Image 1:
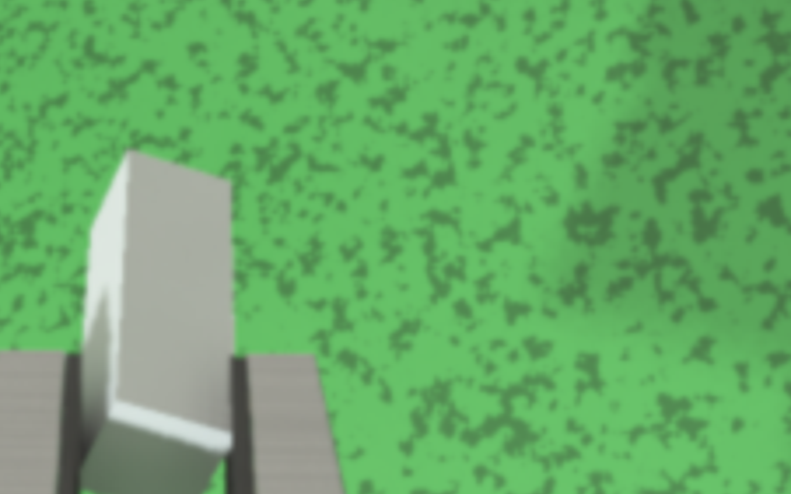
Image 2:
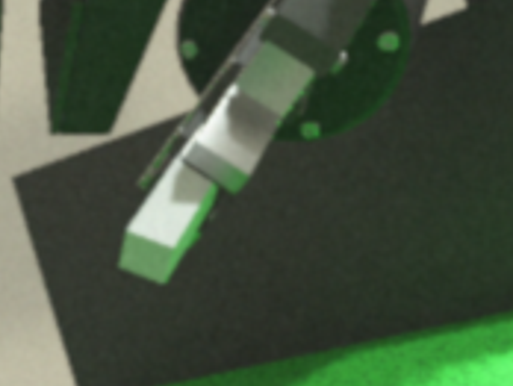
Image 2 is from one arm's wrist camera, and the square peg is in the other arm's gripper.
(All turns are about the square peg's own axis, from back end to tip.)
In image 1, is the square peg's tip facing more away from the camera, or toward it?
away
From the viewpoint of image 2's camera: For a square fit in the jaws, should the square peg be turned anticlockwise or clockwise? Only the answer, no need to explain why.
clockwise
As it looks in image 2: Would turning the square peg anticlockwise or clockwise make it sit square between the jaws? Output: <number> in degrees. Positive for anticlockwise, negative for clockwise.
-20
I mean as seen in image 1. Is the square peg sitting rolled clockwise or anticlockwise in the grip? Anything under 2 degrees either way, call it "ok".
clockwise
